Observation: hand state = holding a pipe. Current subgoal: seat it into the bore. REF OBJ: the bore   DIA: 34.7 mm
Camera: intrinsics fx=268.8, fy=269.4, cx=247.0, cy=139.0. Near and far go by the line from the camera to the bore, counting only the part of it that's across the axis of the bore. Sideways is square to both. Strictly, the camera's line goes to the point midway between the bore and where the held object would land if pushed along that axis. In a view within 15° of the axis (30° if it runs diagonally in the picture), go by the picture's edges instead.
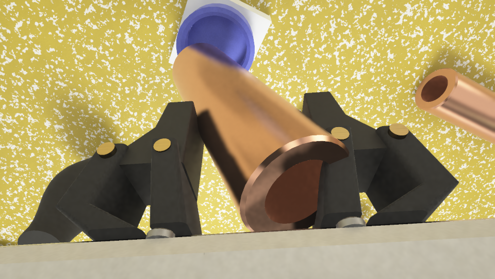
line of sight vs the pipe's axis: 21°
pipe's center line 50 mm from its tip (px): (232, 110)
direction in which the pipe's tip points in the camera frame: [-0.37, -0.49, 0.79]
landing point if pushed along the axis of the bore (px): (204, 65)
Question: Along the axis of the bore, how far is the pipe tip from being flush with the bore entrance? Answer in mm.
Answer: Hard to tell when looking along the axis: probably 10 to 27 mm. A side view would help.
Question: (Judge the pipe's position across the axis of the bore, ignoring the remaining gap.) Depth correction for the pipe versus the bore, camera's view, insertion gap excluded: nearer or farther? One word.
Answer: nearer
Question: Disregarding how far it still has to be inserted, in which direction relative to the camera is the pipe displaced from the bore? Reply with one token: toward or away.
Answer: away
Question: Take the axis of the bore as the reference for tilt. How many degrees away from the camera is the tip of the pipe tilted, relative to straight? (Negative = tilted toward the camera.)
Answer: 9°
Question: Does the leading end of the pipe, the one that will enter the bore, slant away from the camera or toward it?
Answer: away
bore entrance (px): (215, 50)
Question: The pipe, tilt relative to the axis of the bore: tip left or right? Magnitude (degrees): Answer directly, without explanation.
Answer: left, 19°
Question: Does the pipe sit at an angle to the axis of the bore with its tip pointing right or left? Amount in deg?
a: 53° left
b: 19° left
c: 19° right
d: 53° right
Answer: b
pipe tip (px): (201, 72)
